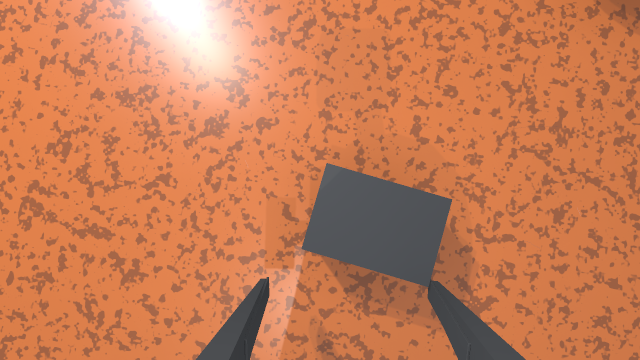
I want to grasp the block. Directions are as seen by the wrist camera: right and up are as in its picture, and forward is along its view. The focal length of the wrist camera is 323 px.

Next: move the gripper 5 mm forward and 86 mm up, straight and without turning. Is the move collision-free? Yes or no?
No

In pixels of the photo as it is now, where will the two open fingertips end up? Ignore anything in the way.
(270, 94) and (423, 95)

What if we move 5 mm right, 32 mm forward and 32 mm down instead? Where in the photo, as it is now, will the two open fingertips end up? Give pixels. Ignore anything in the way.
(287, 325) and (417, 327)

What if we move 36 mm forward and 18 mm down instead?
(279, 296) and (405, 298)

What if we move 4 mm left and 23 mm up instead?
(261, 234) and (419, 235)
